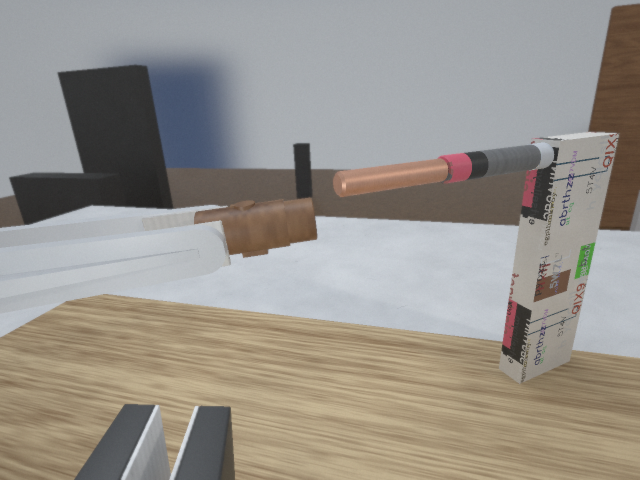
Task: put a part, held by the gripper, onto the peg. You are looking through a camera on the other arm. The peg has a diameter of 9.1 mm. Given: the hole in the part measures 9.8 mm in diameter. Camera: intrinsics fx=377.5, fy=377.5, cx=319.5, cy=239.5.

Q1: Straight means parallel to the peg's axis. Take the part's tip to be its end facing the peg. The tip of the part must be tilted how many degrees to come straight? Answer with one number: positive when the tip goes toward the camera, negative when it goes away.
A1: -18.0°
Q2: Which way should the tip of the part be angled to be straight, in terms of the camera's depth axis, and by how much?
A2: Away from the camera, 18.0°
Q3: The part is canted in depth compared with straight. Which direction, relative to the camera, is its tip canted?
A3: Toward the camera
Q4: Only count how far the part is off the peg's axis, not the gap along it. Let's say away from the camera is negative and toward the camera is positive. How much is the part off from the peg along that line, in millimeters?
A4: -3.5 mm
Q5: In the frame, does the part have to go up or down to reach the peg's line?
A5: It has to go up in the frame.
